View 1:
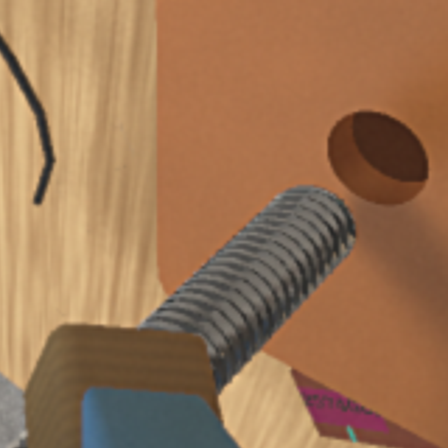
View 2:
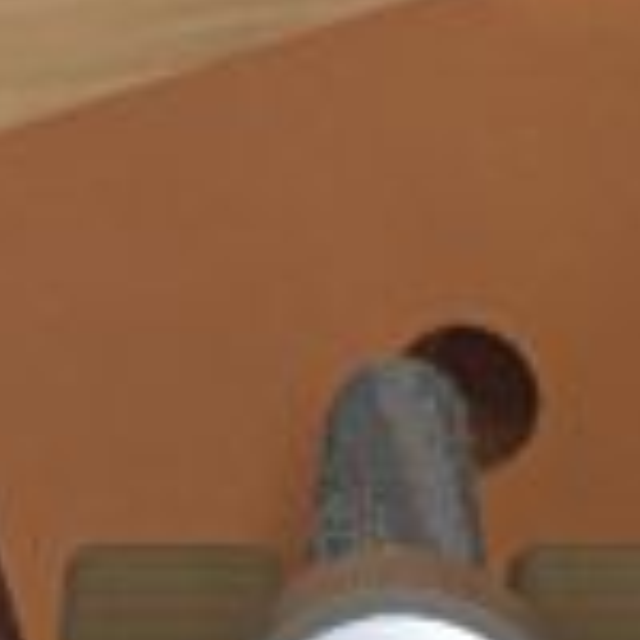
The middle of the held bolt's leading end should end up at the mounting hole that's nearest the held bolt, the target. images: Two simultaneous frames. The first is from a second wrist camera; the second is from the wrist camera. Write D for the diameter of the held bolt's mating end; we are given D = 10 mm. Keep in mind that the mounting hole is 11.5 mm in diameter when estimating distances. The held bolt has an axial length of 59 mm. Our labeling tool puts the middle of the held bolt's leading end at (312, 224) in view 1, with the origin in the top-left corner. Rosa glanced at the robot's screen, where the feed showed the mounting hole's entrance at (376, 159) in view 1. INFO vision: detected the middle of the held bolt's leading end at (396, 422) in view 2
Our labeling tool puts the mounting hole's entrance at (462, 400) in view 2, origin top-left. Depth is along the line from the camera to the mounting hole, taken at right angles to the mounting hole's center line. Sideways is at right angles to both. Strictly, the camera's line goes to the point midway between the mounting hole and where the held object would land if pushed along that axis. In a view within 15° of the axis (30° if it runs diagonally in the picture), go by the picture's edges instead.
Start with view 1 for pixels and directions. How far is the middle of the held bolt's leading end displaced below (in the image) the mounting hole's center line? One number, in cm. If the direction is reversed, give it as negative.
+0.1
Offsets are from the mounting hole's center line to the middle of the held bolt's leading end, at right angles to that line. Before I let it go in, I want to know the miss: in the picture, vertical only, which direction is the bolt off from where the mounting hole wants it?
Down
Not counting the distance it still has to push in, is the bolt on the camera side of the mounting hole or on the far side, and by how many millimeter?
On the far side, 3 mm.
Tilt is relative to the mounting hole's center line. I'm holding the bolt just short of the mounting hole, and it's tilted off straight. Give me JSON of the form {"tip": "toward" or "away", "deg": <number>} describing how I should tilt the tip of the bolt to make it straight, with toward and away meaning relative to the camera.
{"tip": "toward", "deg": 12}
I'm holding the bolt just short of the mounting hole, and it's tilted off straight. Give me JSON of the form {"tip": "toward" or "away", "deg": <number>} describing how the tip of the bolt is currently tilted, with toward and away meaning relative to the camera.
{"tip": "away", "deg": 12}
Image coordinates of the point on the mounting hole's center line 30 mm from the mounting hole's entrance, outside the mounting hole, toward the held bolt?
(194, 323)
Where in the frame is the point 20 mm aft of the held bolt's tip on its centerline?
(216, 321)
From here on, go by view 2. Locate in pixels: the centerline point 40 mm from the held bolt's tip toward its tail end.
(396, 619)
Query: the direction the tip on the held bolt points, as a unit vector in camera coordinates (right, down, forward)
[0.00, -0.15, 0.99]
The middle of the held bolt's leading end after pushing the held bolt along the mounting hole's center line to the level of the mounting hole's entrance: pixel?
(420, 399)
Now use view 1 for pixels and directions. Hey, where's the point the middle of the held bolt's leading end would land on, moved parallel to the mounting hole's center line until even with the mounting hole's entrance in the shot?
(363, 178)
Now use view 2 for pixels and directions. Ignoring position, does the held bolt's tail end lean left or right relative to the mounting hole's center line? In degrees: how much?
right, 11°
